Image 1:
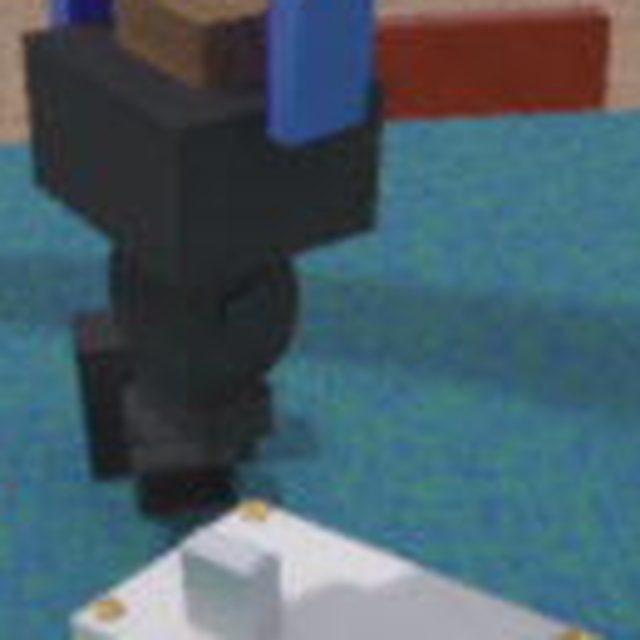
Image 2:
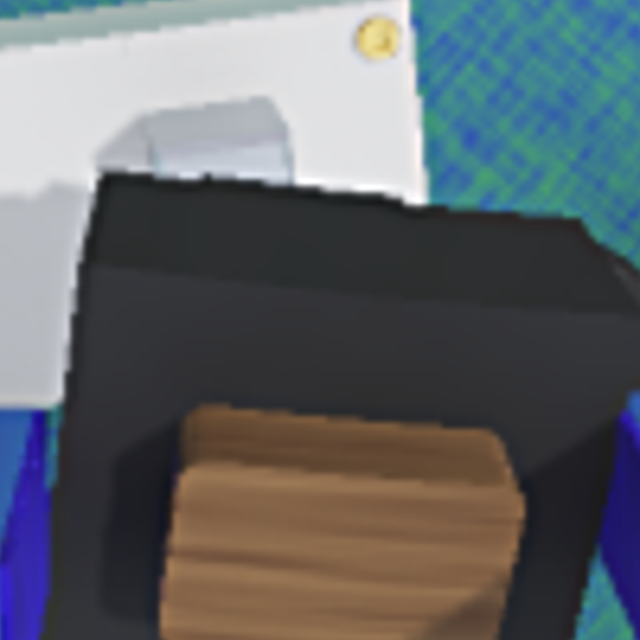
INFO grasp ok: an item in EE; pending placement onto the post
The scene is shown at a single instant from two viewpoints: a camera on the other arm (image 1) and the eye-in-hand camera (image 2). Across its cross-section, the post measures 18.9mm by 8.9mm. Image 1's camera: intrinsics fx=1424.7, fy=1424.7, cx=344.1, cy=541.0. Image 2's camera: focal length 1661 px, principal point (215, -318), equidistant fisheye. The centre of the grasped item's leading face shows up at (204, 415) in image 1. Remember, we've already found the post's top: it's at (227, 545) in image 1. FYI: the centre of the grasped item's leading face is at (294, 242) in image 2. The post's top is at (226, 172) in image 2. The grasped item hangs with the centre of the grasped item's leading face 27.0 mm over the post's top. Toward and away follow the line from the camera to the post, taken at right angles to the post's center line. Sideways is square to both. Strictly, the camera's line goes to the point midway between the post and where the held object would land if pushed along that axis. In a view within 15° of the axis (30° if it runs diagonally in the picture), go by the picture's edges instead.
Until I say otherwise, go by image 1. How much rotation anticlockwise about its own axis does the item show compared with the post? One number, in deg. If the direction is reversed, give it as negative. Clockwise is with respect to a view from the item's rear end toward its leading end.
-14
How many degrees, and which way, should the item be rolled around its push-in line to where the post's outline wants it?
14° counterclockwise.
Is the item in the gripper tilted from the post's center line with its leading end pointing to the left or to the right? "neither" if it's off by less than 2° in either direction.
left
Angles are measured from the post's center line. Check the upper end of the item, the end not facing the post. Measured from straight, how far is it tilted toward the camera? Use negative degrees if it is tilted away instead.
6°
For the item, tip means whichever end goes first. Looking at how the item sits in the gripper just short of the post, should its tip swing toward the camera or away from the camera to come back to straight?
Its tip should swing 6° toward the camera.
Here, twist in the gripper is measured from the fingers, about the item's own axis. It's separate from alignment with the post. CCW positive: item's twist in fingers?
-7°
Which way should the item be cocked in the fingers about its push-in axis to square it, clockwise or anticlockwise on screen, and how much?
anticlockwise, 7°
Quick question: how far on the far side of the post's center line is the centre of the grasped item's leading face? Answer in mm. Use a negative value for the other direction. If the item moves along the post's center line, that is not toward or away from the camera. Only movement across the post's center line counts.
+4.2
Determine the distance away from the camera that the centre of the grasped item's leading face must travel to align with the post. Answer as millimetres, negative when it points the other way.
-4.2
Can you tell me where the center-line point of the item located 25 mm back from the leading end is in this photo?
(203, 298)
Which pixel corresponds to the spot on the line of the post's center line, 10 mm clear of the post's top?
(224, 502)
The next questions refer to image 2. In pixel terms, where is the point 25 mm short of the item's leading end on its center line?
(305, 318)
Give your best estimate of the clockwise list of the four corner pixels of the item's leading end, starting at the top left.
(198, 172), (406, 194), (387, 309), (183, 287)
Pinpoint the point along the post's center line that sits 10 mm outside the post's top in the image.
(237, 194)
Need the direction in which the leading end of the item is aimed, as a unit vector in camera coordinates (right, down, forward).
[0.00, 0.00, 1.00]
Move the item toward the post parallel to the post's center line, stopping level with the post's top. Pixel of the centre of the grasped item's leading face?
(260, 176)
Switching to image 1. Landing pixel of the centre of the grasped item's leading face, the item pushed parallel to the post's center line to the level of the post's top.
(215, 534)
